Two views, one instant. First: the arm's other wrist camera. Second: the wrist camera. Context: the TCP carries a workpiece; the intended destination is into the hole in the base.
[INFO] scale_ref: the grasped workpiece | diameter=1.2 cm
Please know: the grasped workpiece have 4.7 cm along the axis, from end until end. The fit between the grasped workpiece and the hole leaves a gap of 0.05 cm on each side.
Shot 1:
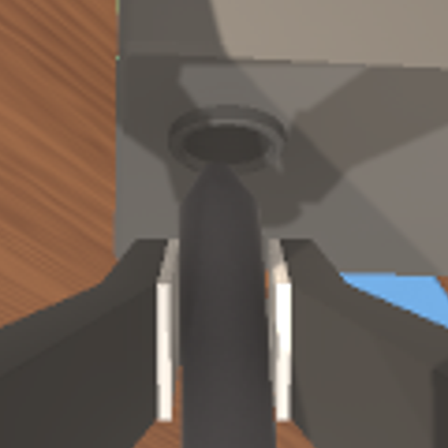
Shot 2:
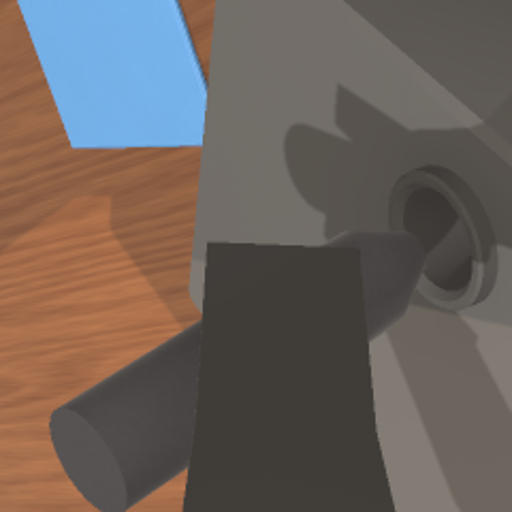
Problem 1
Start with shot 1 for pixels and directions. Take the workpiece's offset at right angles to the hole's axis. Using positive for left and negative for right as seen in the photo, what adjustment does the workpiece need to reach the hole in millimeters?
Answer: -1.5 mm
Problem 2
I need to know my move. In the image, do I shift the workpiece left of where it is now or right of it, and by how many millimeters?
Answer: Right of it, 1.5 mm
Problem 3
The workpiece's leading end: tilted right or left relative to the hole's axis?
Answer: Left
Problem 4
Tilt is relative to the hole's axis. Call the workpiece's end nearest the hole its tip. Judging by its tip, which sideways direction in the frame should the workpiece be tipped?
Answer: Right
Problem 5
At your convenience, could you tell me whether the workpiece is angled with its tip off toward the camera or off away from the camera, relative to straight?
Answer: Away
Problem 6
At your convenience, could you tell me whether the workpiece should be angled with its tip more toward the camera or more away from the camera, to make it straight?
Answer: Toward
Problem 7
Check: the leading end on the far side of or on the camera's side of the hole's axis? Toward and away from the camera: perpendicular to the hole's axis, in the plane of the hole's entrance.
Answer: Camera's side
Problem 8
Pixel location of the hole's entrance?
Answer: [226, 150]
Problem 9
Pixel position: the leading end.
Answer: [217, 173]
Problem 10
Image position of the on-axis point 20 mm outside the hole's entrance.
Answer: [227, 273]
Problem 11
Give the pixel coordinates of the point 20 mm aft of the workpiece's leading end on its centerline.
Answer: [222, 288]
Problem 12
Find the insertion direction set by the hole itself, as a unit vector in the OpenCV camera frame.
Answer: [0.00, -0.91, 0.42]
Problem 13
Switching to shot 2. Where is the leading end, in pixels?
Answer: [409, 251]
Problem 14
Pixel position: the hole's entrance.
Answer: [431, 242]
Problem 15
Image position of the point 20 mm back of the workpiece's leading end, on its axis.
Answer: [286, 331]
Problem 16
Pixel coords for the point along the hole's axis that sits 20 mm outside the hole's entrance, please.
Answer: [292, 297]
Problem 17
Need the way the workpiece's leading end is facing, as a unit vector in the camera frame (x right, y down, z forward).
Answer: [0.71, -0.40, 0.57]
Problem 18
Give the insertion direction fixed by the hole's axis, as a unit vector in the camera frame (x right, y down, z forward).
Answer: [0.83, -0.28, 0.49]
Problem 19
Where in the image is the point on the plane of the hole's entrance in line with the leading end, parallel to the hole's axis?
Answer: [440, 239]
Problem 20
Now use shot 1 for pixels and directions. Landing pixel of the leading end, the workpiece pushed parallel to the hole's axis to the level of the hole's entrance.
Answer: [217, 145]
